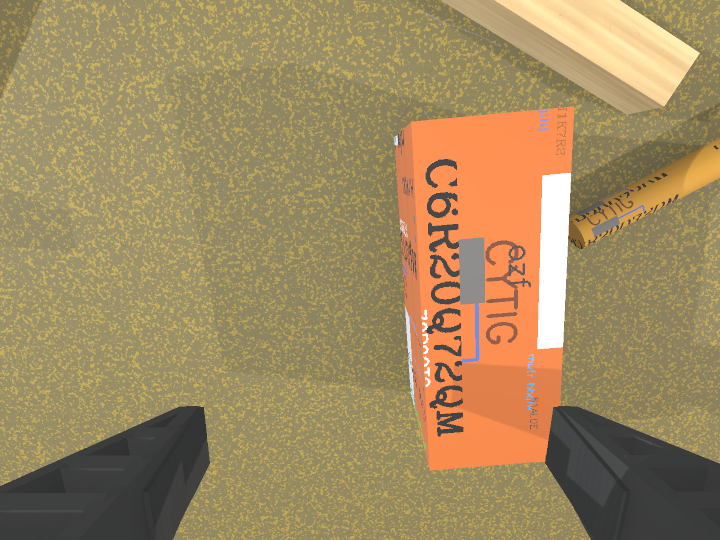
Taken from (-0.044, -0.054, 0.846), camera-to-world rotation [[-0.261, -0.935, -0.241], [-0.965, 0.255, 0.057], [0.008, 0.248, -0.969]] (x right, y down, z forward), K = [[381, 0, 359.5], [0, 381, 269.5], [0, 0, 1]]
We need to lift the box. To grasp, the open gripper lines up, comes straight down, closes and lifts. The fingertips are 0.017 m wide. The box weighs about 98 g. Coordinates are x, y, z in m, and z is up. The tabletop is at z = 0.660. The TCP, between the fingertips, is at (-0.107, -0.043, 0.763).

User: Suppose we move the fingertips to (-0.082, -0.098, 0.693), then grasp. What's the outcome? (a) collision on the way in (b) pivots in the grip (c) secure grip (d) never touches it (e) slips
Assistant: c

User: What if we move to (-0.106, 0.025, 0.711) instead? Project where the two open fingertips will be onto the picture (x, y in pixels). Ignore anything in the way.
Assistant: (94, 384) and (314, 384)

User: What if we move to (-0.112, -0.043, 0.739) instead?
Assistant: (242, 395) and (512, 395)

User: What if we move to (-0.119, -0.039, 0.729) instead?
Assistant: (247, 401) and (495, 401)
